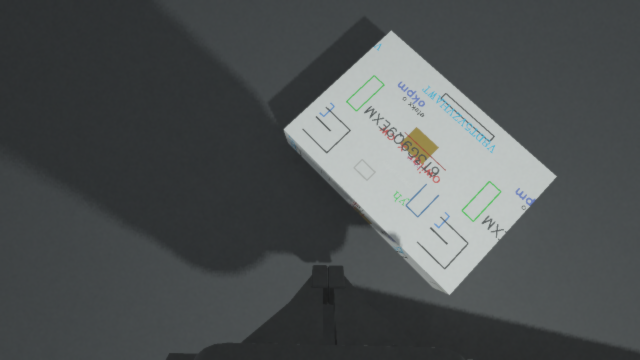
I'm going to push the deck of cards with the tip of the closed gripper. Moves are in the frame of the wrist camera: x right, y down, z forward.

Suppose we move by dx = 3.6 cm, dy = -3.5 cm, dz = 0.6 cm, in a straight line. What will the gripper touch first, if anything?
The deck of cards

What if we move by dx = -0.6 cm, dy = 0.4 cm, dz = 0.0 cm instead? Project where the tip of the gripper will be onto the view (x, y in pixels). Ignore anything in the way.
(313, 282)
